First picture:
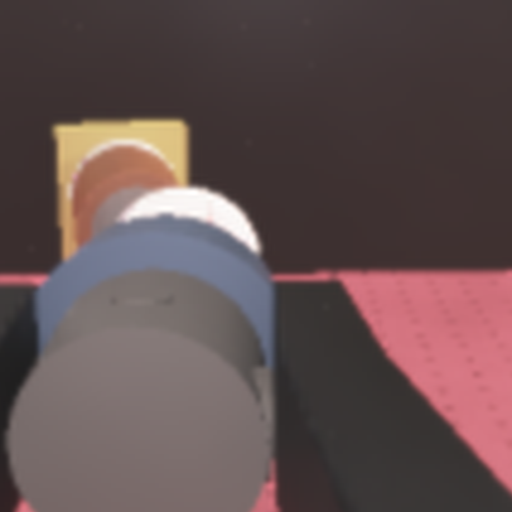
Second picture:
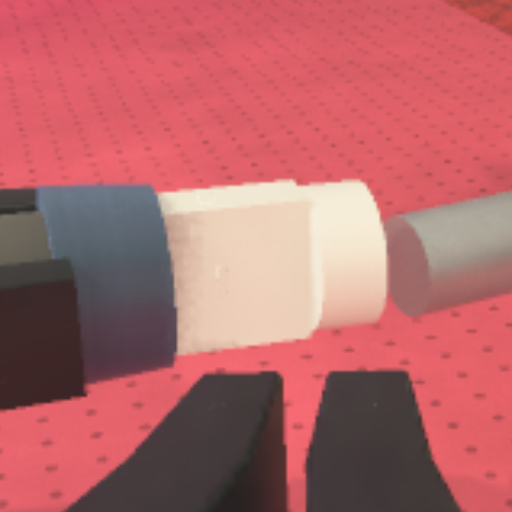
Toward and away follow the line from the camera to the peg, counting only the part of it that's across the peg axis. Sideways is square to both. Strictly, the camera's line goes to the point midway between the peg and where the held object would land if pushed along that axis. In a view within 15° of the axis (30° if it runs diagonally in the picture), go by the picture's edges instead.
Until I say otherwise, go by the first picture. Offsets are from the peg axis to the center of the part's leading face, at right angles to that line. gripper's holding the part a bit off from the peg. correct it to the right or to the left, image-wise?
to the left
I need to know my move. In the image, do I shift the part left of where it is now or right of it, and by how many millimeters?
Left of it, 6 mm
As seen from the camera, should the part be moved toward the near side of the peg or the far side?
far
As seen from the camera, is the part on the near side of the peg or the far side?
near
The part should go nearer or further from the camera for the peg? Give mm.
Further, 5 mm.
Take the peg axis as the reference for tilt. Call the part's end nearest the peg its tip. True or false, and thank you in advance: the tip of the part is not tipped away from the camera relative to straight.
False
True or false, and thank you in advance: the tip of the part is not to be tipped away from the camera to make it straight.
True
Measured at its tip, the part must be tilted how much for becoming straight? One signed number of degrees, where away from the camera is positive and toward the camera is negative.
-5°
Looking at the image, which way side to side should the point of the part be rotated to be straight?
Left
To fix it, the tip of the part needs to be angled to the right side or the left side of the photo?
It needs to be angled to the left side.
